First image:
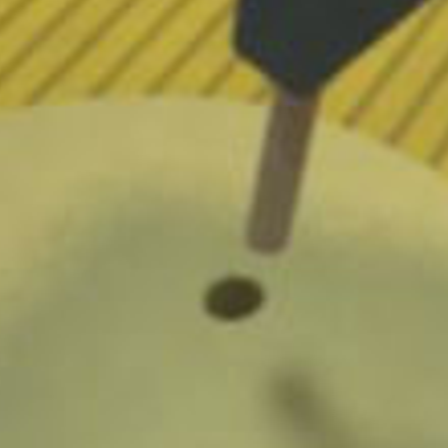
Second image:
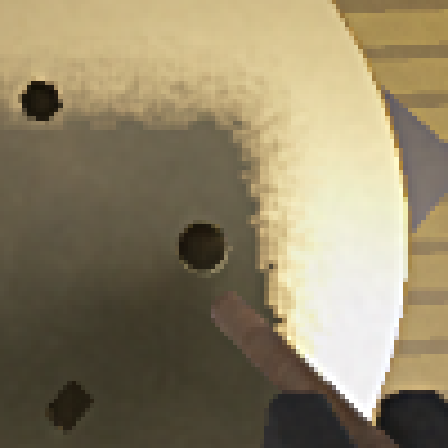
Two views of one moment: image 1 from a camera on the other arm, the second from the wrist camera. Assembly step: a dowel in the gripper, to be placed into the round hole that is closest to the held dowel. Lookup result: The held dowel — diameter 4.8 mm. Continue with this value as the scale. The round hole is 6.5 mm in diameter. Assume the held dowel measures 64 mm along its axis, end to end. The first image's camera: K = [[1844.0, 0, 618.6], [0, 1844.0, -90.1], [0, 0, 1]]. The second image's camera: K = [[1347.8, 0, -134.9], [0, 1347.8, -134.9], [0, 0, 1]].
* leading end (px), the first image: (266, 239)
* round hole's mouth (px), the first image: (234, 295)
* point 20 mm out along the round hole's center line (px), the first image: (216, 169)
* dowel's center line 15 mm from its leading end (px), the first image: (287, 139)
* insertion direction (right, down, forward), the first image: [-0.03, 0.79, 0.61]
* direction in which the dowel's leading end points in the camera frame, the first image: [-0.25, 0.78, 0.57]
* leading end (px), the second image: (227, 309)
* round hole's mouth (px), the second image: (203, 247)
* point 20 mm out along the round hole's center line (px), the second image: (247, 275)
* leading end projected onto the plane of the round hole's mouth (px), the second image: (201, 290)
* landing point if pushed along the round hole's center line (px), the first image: (275, 316)

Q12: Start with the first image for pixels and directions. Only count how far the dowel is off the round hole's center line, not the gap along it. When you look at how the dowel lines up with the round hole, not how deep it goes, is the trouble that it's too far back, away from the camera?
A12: No

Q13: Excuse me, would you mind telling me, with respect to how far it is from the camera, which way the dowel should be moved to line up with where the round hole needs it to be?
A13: Farther from the camera

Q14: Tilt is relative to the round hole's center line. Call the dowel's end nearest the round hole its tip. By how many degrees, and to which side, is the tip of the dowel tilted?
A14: 13° to the left

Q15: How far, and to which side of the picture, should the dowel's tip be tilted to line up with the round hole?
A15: 13° to the right

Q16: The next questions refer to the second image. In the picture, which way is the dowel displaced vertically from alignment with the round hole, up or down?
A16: Down

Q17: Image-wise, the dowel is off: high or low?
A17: Low
